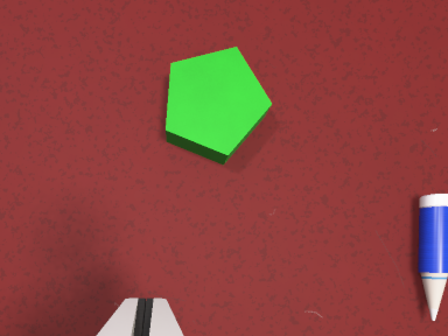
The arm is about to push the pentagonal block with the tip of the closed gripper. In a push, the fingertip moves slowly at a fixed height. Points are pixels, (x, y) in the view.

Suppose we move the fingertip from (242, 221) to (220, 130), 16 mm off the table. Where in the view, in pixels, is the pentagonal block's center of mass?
(212, 107)

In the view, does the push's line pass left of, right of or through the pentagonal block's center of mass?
Through it

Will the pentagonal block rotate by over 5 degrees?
No.
